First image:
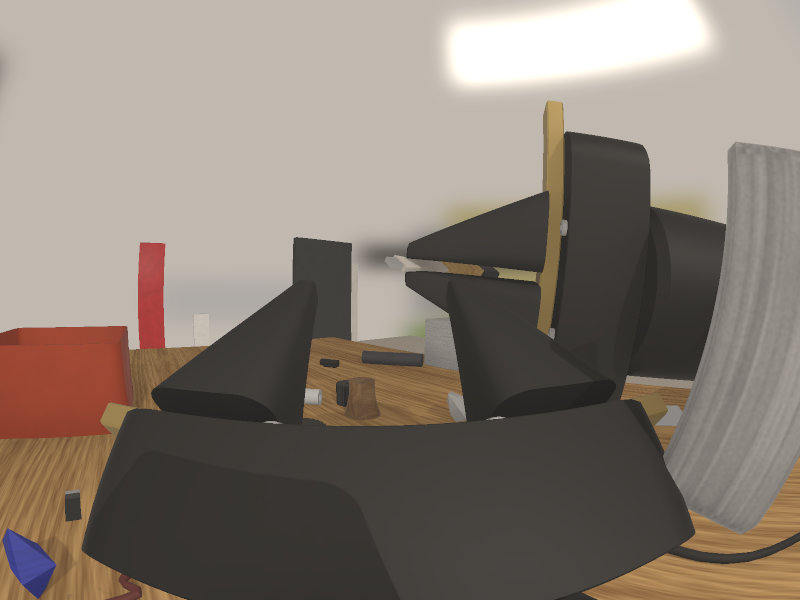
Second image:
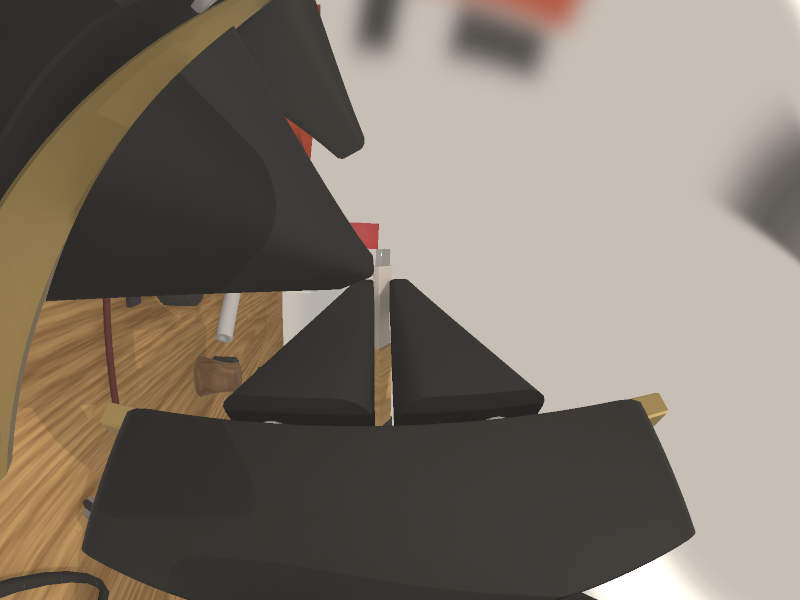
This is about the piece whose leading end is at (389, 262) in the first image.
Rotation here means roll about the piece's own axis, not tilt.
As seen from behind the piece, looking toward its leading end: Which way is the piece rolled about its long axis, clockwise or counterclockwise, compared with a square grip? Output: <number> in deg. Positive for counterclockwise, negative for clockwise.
29
